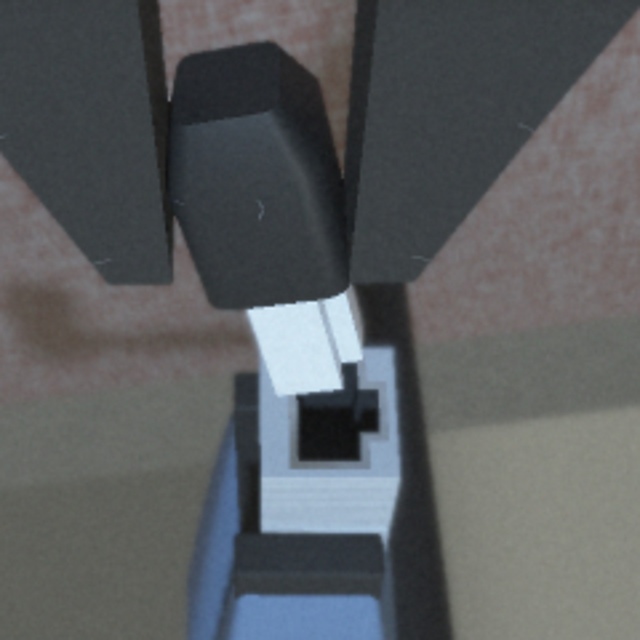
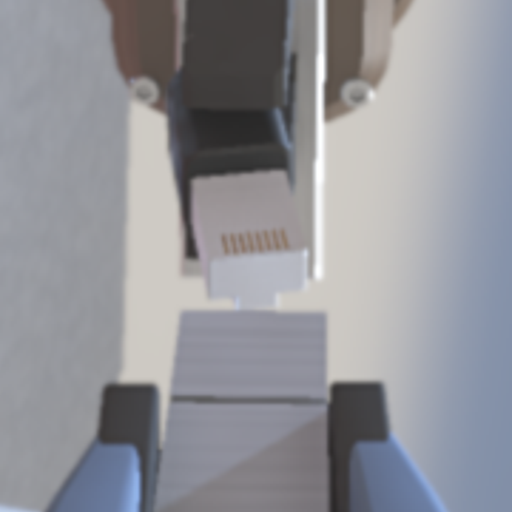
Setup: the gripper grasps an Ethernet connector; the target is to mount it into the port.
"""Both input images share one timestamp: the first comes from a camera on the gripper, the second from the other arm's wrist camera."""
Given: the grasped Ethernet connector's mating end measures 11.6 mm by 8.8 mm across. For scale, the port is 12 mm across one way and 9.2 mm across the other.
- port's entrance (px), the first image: (328, 411)
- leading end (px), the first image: (309, 348)
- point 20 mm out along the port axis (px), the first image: (335, 329)
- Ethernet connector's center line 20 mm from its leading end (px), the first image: (269, 219)
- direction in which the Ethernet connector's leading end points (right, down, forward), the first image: [0.28, 0.63, 0.72]
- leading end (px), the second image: (257, 275)
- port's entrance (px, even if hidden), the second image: (253, 370)
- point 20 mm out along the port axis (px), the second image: (259, 275)
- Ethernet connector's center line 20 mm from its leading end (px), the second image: (231, 168)
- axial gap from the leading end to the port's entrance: 15.8 mm
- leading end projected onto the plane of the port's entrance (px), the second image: (253, 350)
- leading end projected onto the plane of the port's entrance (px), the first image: (306, 410)
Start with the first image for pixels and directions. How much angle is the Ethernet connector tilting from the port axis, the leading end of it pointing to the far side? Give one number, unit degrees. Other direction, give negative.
-10
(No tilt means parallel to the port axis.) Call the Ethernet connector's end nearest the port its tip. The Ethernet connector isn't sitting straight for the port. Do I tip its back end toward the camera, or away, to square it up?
Toward
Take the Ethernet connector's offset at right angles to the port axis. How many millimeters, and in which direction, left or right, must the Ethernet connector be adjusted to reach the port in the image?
2.5 mm, right
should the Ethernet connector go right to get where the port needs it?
yes
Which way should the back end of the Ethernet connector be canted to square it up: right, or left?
It should be canted right.
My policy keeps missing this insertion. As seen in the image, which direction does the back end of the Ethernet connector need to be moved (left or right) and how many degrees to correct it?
Right, 13 degrees
